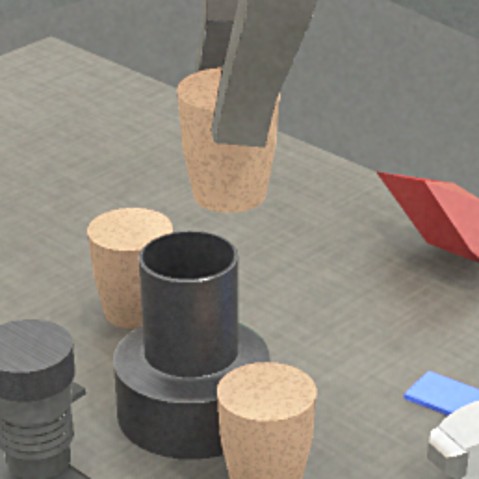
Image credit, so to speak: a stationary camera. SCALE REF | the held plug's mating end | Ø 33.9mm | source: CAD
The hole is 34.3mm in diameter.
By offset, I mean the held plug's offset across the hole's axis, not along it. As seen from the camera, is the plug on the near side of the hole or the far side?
far
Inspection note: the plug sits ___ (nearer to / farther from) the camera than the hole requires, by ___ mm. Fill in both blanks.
Farther from, 8.8 mm
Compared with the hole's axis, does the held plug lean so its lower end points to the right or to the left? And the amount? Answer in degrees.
0°
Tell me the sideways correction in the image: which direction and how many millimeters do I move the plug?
Left, 15.7 mm
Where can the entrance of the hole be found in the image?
(188, 255)
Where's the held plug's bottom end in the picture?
(229, 194)
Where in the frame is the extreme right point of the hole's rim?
(234, 253)
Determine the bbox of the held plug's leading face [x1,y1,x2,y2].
[193, 177, 265, 212]
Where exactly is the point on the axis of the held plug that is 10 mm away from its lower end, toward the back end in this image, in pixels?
(229, 170)
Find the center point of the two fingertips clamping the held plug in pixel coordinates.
(227, 110)
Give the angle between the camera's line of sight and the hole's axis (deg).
59°
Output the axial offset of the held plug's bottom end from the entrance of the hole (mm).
19.8 mm
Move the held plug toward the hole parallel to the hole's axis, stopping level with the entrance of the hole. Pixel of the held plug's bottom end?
(230, 241)
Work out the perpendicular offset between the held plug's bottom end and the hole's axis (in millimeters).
18.1 mm
